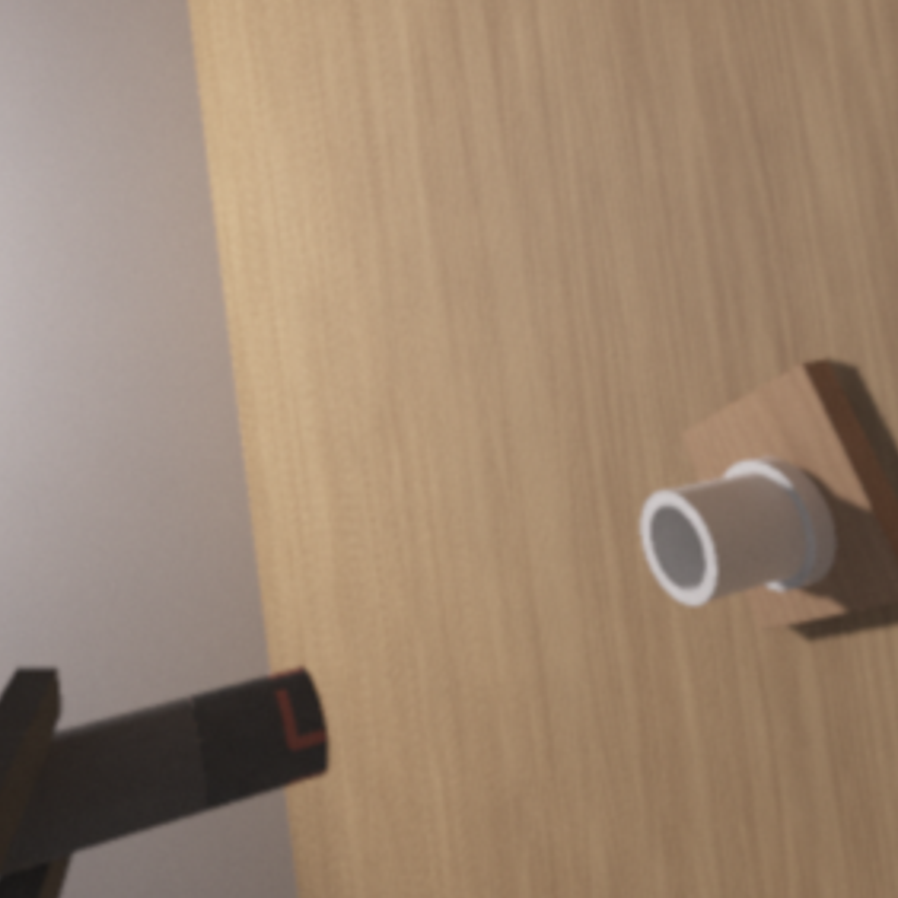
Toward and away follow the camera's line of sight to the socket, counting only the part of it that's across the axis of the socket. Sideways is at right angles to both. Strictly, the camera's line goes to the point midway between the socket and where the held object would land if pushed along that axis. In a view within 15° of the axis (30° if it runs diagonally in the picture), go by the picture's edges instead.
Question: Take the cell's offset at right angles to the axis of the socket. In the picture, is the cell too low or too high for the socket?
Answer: It's too low in the picture.

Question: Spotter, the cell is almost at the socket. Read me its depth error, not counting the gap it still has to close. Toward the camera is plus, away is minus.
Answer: +11.2 mm

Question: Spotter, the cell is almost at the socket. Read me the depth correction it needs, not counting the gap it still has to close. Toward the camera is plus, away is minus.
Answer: -11.2 mm
